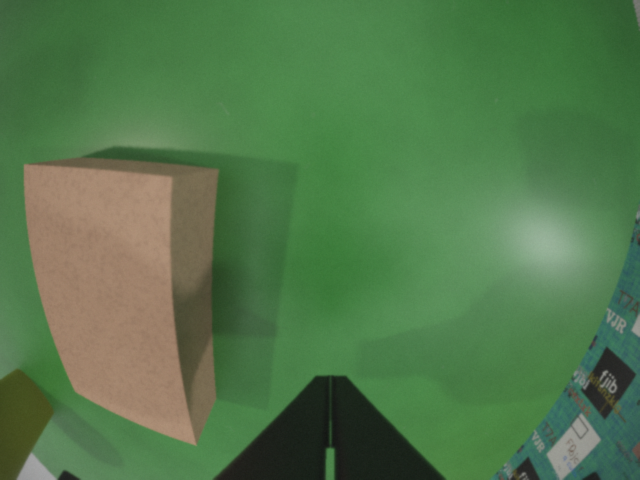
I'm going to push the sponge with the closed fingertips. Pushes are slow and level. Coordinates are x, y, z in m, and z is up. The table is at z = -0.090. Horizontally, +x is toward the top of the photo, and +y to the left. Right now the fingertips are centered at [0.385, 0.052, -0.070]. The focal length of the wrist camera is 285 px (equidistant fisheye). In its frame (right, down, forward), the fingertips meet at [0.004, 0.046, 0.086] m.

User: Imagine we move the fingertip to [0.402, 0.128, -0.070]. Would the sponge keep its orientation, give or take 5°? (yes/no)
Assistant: yes
